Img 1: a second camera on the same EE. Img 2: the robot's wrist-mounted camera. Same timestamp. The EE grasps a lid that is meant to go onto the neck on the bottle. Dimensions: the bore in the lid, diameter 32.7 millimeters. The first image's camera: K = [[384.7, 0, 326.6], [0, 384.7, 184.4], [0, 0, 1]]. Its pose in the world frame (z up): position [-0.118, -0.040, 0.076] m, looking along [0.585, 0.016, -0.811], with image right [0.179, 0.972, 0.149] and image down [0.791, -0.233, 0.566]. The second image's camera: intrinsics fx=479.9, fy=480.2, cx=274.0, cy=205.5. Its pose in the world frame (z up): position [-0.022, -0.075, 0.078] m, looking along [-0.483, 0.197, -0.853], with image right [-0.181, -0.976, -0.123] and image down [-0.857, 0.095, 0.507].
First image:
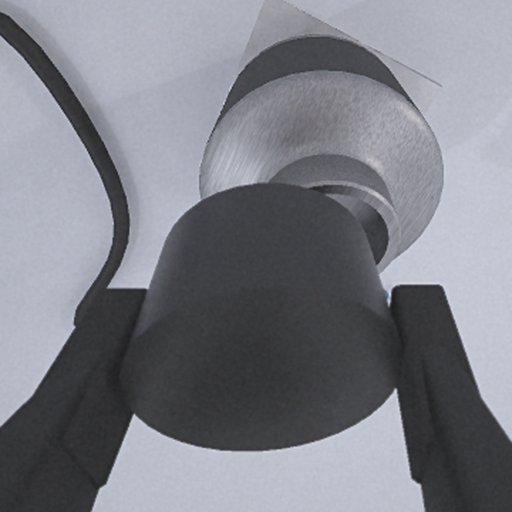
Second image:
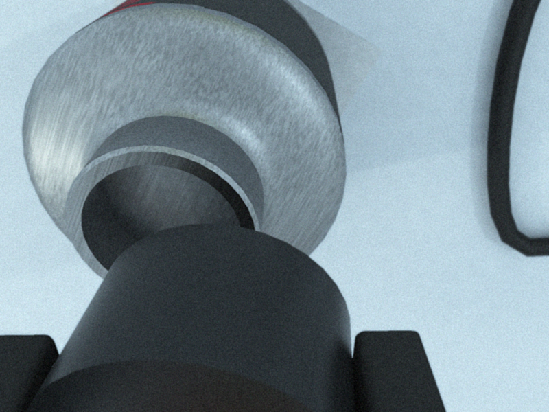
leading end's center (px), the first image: x=269, y=268
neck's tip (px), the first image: x=329, y=244
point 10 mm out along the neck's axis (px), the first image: x=332, y=278
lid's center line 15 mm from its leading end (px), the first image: x=269, y=342
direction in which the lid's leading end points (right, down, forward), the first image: [-0.12, -0.53, 0.84]
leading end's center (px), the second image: x=224, y=324
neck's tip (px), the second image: x=162, y=235
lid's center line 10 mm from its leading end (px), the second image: x=210, y=382
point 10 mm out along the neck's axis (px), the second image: x=145, y=277
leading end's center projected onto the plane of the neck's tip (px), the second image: x=234, y=267
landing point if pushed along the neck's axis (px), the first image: x=273, y=223
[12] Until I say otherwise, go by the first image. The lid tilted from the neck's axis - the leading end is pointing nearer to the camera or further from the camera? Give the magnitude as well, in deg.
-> 0.0°
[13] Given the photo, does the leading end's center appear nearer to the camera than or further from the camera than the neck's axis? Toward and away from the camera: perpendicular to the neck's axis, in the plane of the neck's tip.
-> nearer
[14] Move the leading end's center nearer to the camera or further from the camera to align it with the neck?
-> further
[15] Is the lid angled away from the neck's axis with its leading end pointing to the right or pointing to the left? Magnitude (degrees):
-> 3.1° left
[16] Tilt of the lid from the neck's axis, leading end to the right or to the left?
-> left
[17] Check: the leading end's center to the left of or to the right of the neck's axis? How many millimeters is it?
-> 11.6 mm left
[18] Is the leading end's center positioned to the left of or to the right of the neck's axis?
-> left
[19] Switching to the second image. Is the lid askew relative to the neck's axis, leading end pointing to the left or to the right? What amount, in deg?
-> 3.0° right
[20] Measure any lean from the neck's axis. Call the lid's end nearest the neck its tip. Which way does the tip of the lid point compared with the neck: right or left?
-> Right
